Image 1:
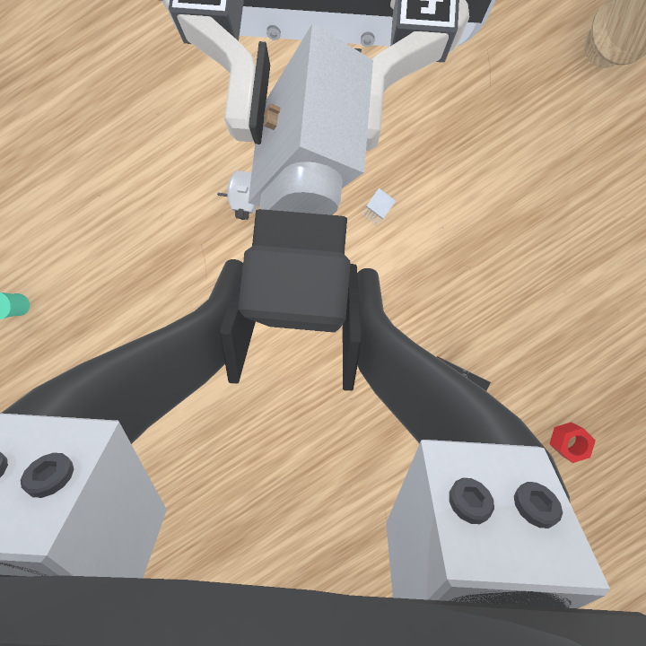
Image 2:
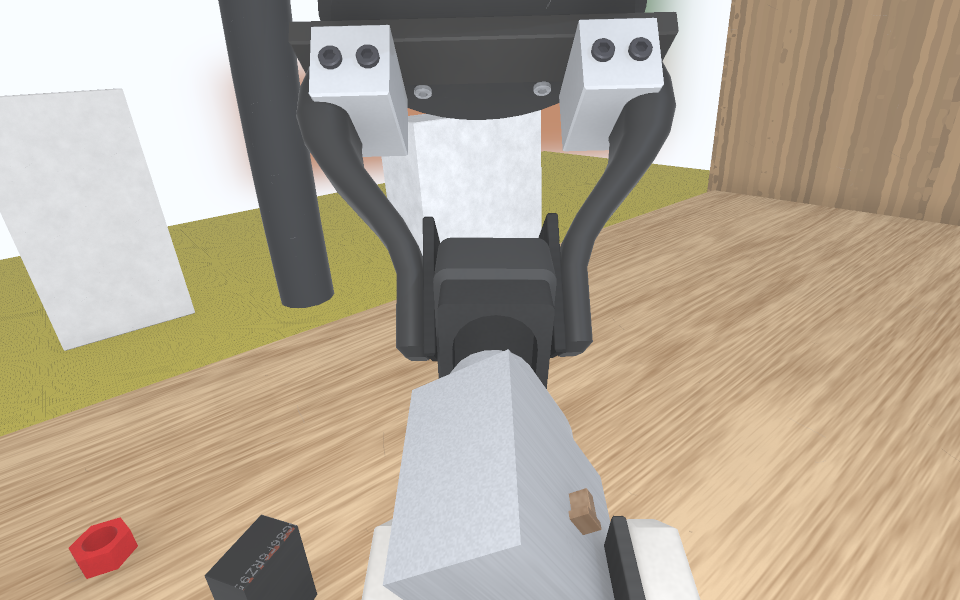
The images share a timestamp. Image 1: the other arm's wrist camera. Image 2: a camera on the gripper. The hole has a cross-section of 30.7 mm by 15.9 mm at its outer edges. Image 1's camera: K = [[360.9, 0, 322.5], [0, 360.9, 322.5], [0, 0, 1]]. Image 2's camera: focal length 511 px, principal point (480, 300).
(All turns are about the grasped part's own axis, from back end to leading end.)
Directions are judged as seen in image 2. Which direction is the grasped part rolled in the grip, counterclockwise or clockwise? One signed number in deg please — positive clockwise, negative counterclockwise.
-30
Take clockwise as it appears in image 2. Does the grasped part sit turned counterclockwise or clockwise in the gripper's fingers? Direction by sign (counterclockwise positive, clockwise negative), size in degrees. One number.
30
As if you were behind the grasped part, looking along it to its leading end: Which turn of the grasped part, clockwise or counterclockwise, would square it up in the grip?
Clockwise
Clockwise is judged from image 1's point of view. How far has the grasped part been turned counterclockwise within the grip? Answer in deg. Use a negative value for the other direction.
-30
